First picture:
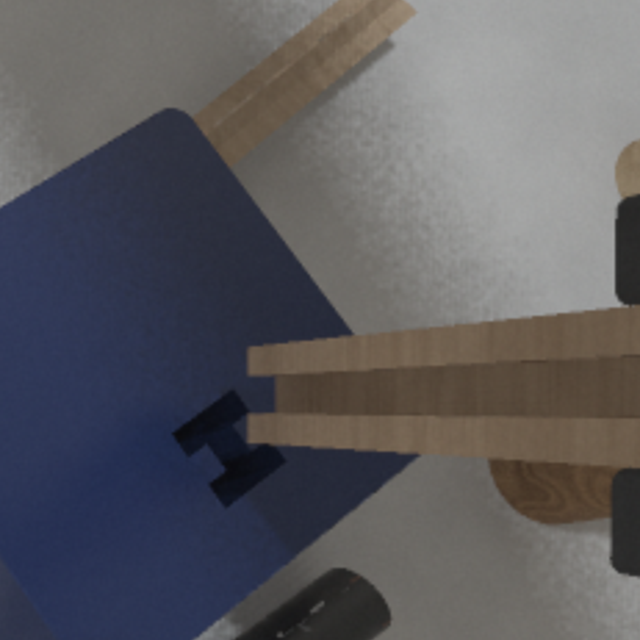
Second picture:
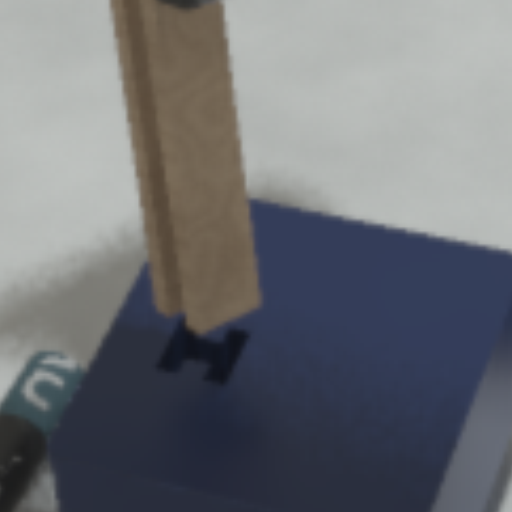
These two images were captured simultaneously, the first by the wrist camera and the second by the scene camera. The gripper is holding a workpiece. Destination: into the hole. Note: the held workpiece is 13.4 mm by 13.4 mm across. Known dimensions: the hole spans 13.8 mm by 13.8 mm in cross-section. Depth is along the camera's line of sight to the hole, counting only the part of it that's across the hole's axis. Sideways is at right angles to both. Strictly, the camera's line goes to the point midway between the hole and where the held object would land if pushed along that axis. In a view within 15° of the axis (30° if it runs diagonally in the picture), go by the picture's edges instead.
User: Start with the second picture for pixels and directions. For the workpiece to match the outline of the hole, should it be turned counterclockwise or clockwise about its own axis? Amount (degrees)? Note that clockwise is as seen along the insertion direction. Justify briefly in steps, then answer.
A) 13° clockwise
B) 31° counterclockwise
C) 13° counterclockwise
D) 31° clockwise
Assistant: Across its leading end, its midline runs from [178, 321] to [238, 294]
Matched to the hole, that would run from [194, 325] to [222, 290]
So it's rolled about 31° clockwise
=> B
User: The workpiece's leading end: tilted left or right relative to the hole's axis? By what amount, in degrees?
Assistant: Right, 2°
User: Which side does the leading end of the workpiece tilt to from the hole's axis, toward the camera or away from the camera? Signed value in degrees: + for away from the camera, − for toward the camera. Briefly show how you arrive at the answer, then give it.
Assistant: If it were straight, the workpiece would be seen about 45° from end-on
It's seen about 63° from end-on
Its back end leans 63 - 45 = 18° away from the camera, so its leading end points toward the camera
=> -18
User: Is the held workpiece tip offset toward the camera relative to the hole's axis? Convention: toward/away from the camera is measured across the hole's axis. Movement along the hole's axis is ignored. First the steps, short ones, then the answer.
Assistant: The second picture: leading end at [208, 307], hole at [203, 350]
The first picture: leading end at [294, 394], hole at [229, 447]
Let g be the gap along the axis, d the offset away from the second picture's camera, and s the offset to the right in the second picture
s ≈ 1.6 mm
In the second picture it looks 7.4 mm out along the axis: 0.69 g + 0.72 d = 7.4
In the first picture it looks 10.6 mm out along the axis: 0.61 g - 0.64 d - 0.48 s = 10.6
Solving: g = 14.7 mm, d = -3.8 mm
=> Yes
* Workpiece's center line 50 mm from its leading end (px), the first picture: [592, 387]
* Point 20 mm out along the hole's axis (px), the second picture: [195, 272]
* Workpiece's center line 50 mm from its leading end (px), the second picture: [171, 43]
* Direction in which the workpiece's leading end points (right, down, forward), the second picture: [0.12, 0.88, 0.47]
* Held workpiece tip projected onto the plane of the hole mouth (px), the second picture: [213, 365]
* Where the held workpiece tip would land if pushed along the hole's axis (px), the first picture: [230, 421]
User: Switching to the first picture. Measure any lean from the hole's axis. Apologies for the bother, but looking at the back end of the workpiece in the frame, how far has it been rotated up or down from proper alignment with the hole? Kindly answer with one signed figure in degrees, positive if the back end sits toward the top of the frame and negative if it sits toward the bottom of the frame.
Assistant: -12°
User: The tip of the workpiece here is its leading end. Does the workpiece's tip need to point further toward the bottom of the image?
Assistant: Yes
